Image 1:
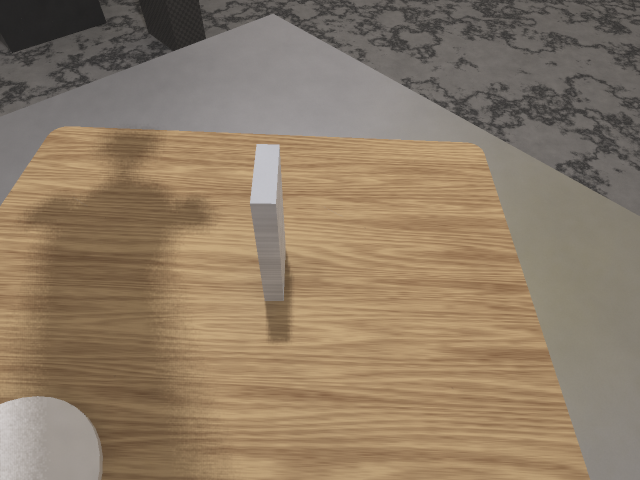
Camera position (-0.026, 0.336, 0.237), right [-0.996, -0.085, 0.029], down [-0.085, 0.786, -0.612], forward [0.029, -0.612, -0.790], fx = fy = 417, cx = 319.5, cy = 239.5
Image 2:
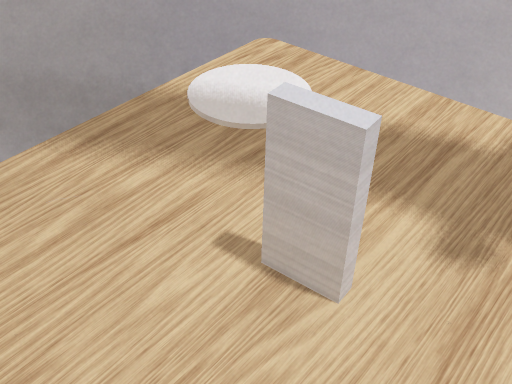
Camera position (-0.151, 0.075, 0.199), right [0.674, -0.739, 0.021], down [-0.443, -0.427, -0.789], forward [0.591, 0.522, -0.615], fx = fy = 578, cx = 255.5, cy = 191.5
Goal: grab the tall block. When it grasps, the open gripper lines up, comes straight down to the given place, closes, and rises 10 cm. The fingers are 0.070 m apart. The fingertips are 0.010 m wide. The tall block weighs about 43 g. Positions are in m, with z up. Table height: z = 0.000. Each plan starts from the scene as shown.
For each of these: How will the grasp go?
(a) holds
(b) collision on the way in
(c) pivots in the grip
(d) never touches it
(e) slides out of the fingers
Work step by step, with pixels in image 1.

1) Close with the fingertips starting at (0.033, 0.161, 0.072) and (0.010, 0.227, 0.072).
Open fingertips: (233, 166) and (253, 264)
Their height above the table: 0.072 m
Way in: clear.
The fingers overlap it by 0.020 m from their tips.
They meet a corner or a slope.
That's too steep for friction to hold.
Answer: e

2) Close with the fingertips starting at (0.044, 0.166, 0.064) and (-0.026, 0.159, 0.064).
Open fingertips: (216, 181) and (336, 183)
Their height above the table: 0.064 m
Way in: clear.
The fingers overlap it by 0.028 m from their tips.
Width at the pads: 0.012 m
Once gripped, the pads press on it head-on.
Weight: about 43 g
Center of mass: (271, 230), 0.020 m horizontally from the middle of where it's gripped
The pads can hold that.
Answer: a

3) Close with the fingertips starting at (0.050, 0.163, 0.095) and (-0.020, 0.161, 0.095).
Open fingertips: (196, 134) and (328, 141)
Their height above the table: 0.095 m
Way in: clear.
Between the pads: nothing. They close 0.003 m short of it.
Answer: d

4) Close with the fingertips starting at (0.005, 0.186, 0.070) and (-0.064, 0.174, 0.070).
Open fingertips: (276, 206) and (404, 200)
Their height above the table: 0.070 m
Way in: a finger hits the tall block at (269, 172).
Answer: b

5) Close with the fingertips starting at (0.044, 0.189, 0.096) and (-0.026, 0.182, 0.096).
Open fingertips: (194, 167) and (337, 169)
Their height above the table: 0.096 m
Way in: clear.
Between the pads: nothing. They close 0.004 m short of it.
Answer: d
